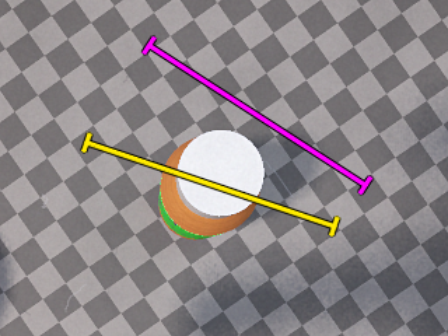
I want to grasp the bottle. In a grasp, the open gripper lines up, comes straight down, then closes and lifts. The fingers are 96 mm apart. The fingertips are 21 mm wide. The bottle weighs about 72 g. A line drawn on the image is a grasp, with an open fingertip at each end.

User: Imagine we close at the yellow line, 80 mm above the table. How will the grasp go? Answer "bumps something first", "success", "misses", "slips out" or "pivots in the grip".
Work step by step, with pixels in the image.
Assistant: Open fingertips: [86, 142] and [334, 226]
Way in: clear.
The fingers overlap it by 22 mm from their tips.
Width at the pads: 30 mm
Once gripped, the pads press on it about 20° from head-on.
Weight: about 72 g
Center of mass: [204, 192], 1 mm horizontally from the middle of where it's gripped
The pads can hold that.
Answer: success
